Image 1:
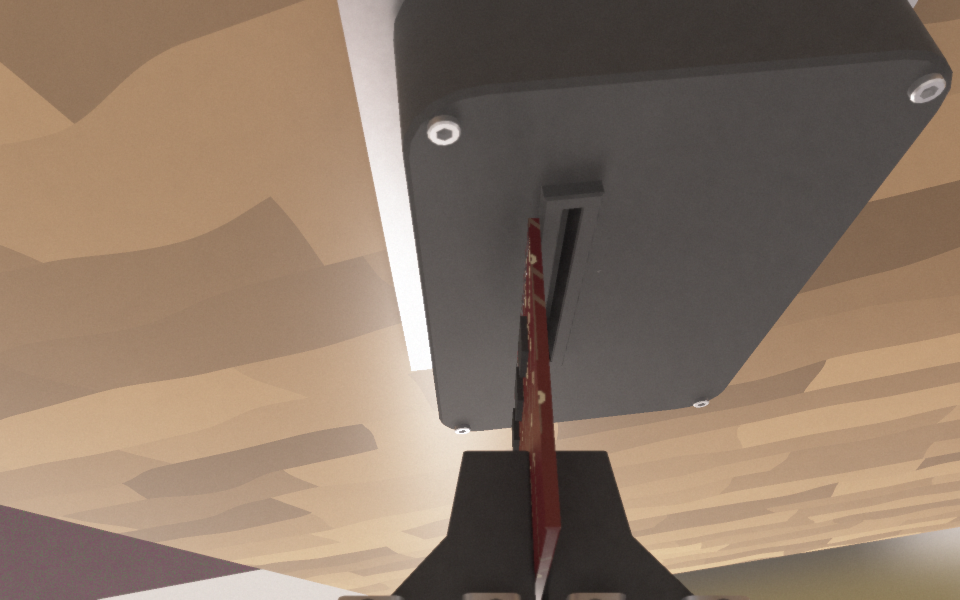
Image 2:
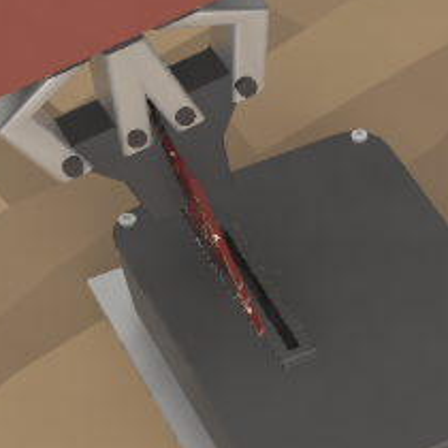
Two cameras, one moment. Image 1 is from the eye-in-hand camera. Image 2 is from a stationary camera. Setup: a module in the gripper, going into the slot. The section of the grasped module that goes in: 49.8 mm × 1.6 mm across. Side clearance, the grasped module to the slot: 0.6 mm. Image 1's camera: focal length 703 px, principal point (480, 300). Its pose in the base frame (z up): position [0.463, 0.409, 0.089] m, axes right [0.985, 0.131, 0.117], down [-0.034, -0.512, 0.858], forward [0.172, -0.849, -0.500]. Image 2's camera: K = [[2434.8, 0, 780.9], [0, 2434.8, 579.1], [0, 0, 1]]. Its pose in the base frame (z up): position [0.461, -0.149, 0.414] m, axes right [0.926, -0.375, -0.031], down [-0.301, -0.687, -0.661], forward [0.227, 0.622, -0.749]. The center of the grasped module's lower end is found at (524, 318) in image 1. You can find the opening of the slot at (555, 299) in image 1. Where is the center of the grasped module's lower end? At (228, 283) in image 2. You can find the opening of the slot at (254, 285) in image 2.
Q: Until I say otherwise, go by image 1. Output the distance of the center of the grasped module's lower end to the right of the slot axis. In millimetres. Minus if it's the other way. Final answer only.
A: -6
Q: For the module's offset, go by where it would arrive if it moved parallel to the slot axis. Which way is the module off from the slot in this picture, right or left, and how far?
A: Left, 6 mm
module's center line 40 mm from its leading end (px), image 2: (165, 147)
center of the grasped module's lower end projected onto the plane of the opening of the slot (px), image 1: (522, 302)
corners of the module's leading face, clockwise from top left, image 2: (192, 237), (198, 234), (265, 333), (259, 336)
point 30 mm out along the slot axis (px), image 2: (229, 186)
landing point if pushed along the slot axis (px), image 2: (230, 293)
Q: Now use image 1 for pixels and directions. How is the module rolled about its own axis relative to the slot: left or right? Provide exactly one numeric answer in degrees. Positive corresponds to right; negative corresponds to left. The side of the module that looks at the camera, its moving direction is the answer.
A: 0
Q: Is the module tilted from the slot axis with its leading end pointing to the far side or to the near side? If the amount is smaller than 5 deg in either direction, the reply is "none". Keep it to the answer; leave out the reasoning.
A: far side
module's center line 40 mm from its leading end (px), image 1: (536, 556)
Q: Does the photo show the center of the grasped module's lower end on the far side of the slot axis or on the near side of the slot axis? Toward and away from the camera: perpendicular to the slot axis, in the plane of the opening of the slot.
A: near side
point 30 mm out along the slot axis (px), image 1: (589, 468)
